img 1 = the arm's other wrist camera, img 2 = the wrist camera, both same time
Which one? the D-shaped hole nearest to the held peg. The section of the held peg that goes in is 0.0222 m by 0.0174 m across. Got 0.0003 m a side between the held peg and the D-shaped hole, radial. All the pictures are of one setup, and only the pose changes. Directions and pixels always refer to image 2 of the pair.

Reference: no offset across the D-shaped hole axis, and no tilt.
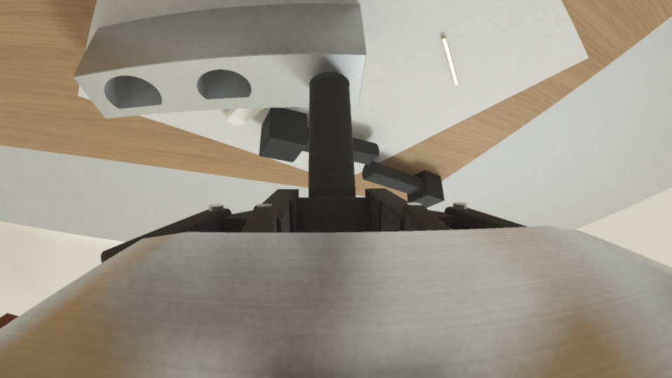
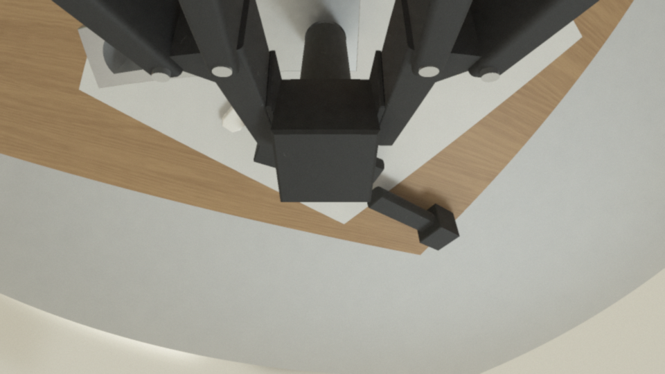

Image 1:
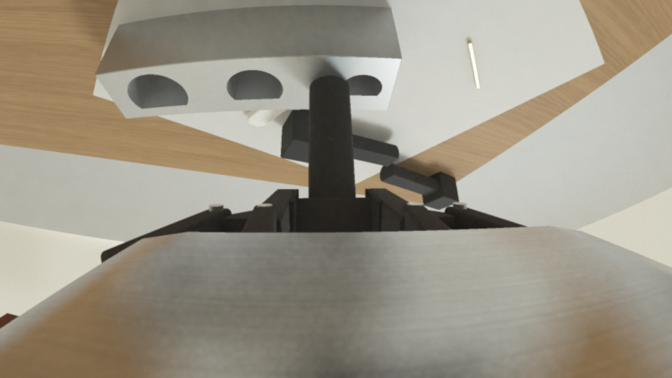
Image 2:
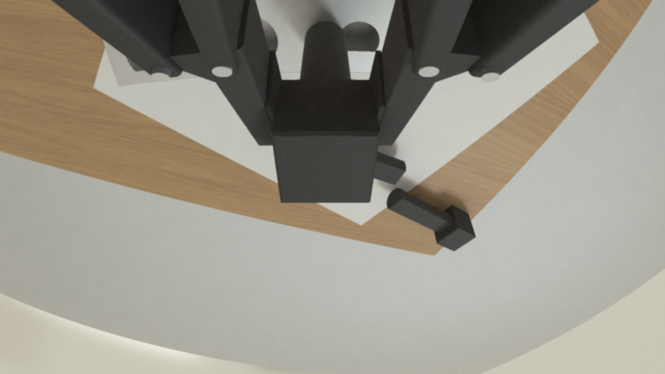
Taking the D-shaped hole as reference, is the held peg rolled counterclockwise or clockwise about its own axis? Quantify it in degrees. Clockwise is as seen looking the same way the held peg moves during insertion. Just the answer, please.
0°
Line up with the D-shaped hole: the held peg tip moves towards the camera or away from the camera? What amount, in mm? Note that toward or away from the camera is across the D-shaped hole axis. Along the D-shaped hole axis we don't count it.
away, 3.0 mm
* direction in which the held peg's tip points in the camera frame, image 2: [0.00, -0.75, 0.66]
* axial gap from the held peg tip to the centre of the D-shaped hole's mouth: 0.5 mm

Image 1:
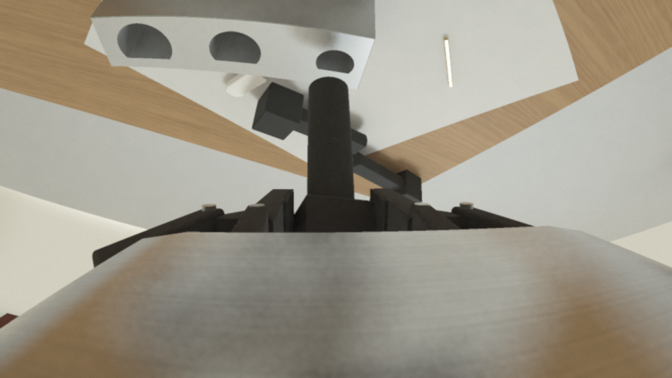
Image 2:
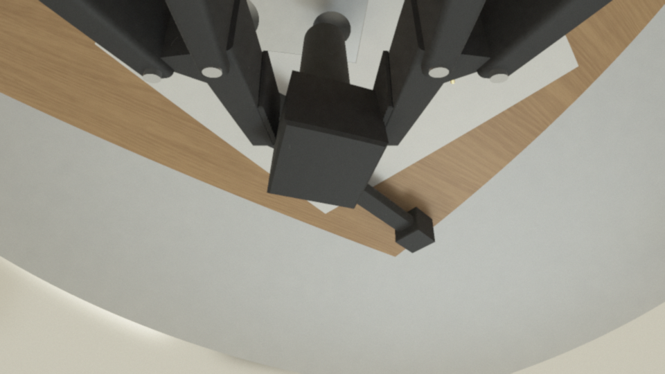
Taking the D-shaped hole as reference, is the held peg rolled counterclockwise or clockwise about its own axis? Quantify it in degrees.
clockwise, 9°
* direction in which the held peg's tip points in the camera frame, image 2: [0.00, -0.74, 0.67]
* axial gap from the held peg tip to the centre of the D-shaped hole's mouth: 20.4 mm
